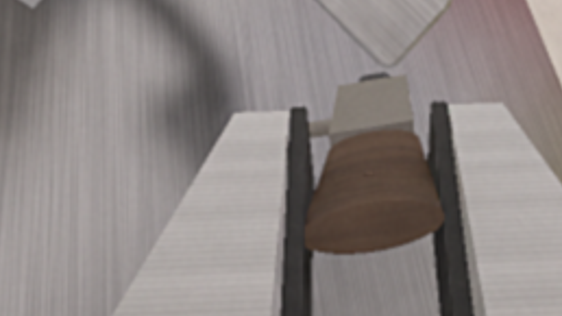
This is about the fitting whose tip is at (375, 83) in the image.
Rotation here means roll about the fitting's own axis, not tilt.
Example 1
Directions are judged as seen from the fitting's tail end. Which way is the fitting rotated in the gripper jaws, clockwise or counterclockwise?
counterclockwise
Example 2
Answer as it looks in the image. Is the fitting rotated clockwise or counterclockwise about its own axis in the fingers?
counterclockwise
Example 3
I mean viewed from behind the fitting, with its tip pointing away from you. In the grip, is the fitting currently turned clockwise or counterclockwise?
counterclockwise
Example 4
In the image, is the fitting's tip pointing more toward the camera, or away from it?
away
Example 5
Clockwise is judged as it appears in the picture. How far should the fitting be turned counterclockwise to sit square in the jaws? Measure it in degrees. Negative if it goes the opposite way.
-7
